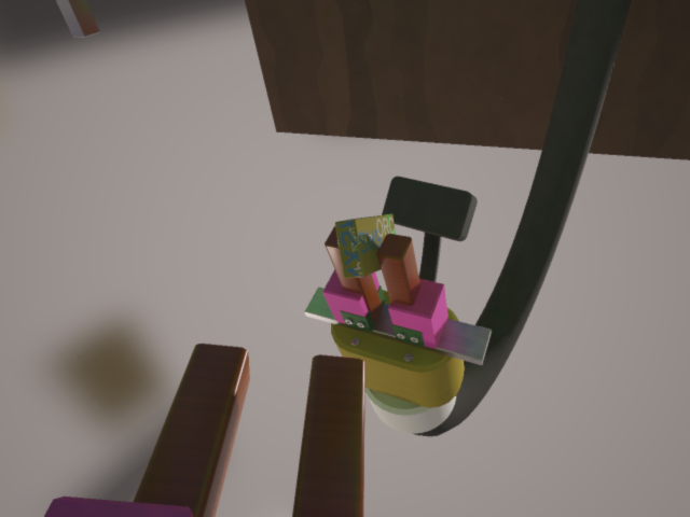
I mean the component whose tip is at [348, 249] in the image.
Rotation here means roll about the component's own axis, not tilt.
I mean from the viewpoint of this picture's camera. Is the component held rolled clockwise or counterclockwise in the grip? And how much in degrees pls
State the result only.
17° counterclockwise
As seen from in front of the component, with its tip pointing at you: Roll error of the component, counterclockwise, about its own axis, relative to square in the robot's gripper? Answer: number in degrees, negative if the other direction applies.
+17
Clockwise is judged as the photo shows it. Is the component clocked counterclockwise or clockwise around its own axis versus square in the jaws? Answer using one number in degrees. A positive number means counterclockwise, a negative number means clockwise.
+17
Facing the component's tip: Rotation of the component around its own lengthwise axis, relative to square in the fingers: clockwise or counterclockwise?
counterclockwise
